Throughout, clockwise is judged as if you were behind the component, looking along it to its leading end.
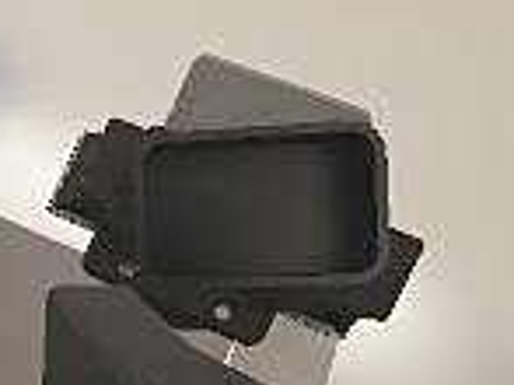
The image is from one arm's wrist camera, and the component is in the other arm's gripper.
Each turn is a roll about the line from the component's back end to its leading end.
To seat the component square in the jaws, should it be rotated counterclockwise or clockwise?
counterclockwise

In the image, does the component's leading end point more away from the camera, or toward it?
toward
